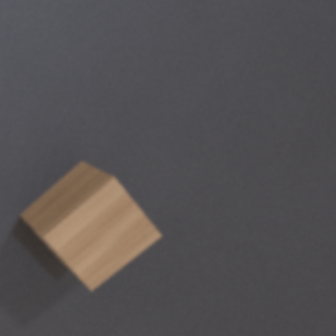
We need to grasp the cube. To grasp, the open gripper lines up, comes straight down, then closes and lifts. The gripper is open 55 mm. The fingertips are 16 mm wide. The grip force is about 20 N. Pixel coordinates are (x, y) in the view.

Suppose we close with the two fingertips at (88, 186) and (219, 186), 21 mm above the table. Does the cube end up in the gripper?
No.
